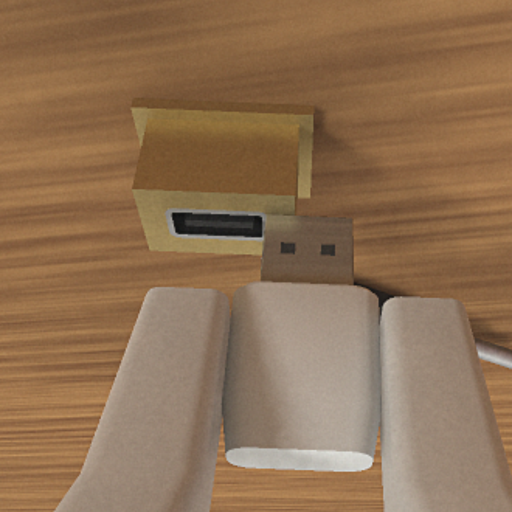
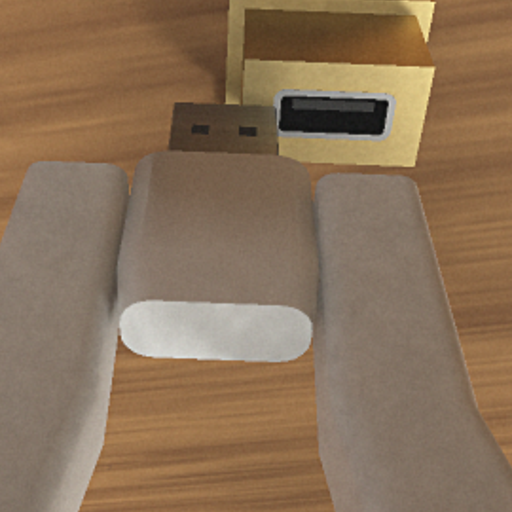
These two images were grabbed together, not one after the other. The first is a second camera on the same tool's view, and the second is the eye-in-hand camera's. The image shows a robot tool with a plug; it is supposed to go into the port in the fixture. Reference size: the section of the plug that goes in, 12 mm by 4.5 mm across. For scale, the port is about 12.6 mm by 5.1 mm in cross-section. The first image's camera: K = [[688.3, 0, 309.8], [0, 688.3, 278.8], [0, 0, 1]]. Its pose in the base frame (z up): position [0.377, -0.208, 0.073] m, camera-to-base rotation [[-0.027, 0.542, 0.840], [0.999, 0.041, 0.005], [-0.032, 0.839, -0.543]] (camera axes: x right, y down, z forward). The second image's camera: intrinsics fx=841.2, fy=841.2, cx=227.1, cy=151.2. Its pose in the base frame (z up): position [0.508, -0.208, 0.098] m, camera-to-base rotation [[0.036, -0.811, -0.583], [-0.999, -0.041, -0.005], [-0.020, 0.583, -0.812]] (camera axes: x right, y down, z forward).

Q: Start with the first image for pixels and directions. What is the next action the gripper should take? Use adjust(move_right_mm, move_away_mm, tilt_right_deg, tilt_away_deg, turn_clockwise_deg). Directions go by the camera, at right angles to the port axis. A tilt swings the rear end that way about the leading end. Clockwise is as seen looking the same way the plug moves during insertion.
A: adjust(-12.6, 2.1, 0, 0, 0)
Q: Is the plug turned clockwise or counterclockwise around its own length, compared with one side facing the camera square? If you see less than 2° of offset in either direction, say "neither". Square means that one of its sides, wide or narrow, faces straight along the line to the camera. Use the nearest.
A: neither
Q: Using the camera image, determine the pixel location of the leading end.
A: [309, 224]
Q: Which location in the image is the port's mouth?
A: [218, 224]
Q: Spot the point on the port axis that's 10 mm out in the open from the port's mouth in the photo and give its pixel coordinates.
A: [210, 285]
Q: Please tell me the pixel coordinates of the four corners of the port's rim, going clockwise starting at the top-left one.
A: [170, 211], [262, 215], [263, 237], [175, 233]
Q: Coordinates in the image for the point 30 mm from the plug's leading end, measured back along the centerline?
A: [300, 432]
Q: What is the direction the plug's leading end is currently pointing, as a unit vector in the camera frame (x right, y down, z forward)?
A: [0.03, -0.84, 0.54]
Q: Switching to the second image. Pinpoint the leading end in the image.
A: [224, 119]
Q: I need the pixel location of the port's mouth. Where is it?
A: [333, 115]
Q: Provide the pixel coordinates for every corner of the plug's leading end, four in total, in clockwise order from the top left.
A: [173, 100], [276, 105], [274, 136], [173, 132]
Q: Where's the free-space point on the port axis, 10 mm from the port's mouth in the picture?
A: [340, 166]
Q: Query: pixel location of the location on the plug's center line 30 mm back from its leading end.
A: [217, 304]
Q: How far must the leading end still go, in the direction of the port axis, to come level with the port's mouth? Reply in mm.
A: 0.2 mm
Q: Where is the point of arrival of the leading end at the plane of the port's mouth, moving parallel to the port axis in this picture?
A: [224, 118]
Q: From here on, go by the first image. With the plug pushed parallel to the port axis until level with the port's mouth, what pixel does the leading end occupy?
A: [309, 224]
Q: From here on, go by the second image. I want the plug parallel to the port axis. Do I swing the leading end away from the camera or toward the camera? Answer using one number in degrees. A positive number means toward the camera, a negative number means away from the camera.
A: 0
